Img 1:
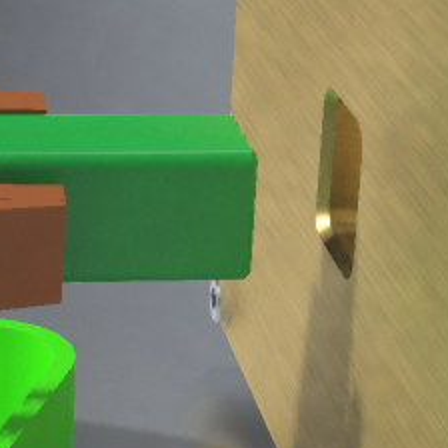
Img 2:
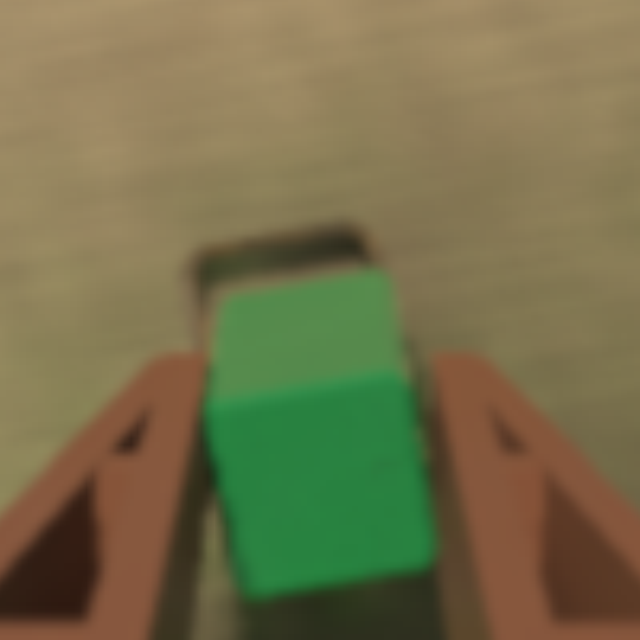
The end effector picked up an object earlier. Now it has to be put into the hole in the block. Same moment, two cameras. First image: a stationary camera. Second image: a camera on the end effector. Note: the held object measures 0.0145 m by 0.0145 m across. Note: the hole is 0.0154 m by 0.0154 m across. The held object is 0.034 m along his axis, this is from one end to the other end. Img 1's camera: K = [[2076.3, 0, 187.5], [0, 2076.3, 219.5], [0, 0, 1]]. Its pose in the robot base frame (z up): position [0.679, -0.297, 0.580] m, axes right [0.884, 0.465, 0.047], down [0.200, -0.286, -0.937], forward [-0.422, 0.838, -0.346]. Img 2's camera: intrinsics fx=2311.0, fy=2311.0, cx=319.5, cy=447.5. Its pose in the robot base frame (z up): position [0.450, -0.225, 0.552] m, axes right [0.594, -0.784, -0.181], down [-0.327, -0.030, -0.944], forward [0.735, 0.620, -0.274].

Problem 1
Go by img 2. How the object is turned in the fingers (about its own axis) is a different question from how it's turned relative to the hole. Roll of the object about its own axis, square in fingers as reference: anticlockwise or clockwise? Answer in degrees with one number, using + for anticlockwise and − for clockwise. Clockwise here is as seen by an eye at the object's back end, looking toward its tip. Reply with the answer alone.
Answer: 10.3

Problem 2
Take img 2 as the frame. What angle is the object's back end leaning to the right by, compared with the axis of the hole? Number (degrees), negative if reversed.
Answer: 0.0
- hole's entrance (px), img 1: x=338, y=181
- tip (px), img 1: x=242, y=195
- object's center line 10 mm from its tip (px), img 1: x=149, y=196
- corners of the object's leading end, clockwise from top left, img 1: x=234, y=117, x=258, y=156, x=250, y=276, x=227, y=231
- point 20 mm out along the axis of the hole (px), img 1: x=155, y=183
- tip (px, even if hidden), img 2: x=319, y=366
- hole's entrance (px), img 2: x=292, y=333
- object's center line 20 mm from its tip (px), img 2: x=319, y=433
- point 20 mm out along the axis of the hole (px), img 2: x=289, y=392
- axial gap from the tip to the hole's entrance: 11.0 mm
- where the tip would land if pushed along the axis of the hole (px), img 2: x=319, y=335
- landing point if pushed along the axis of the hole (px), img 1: x=342, y=194

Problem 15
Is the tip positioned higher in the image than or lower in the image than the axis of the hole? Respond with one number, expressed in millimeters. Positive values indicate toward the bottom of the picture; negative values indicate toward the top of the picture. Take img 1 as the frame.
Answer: 1.4
